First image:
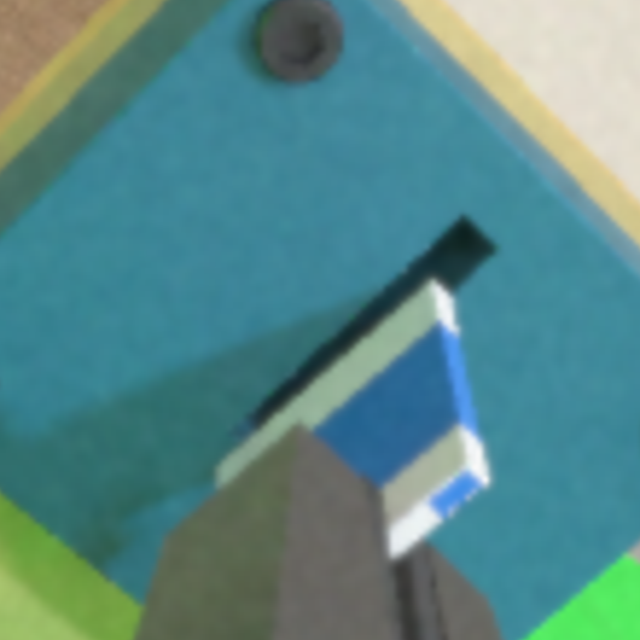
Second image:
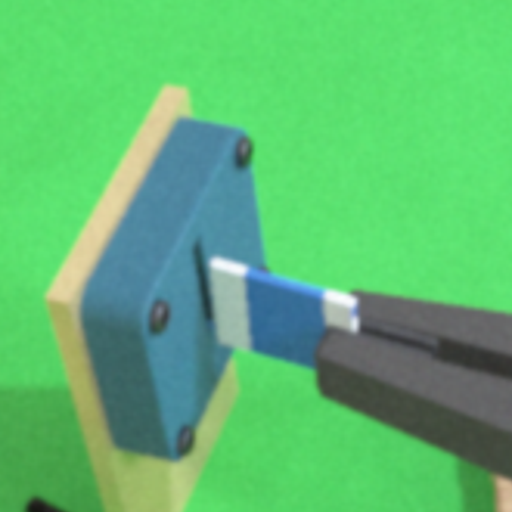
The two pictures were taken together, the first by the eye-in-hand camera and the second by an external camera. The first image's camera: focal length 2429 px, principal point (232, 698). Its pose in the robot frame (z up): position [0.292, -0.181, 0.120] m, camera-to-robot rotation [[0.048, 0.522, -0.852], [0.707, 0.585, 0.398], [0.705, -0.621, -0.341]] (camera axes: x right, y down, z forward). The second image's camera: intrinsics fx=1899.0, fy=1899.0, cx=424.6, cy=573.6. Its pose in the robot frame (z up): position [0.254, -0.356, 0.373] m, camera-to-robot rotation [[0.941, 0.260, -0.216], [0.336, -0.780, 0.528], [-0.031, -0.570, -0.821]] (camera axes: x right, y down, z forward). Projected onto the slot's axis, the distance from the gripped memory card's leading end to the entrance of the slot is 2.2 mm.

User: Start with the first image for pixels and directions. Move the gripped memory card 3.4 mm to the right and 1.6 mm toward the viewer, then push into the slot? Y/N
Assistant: No. Swing the gripped memory card's back end 4 deg to the right, pivoting on its leading end. Then make that move, and push it straight in.
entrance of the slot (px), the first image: (362, 343)
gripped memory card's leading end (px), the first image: (330, 383)
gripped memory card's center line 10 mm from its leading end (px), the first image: (336, 438)
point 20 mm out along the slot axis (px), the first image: (395, 456)
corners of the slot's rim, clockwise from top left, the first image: (231, 432), (463, 216), (498, 251), (268, 463)
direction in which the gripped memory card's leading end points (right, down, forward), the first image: [-0.01, -0.54, 0.84]
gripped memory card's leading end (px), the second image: (215, 301)
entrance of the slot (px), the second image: (204, 285)
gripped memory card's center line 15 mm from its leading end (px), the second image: (280, 319)
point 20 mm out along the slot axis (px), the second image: (292, 304)
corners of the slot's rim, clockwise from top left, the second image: (200, 234), (215, 320), (208, 334), (192, 249)
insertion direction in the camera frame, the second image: [-0.95, -0.23, 0.19]
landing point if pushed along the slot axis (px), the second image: (206, 299)
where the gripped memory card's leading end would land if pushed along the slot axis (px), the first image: (327, 371)
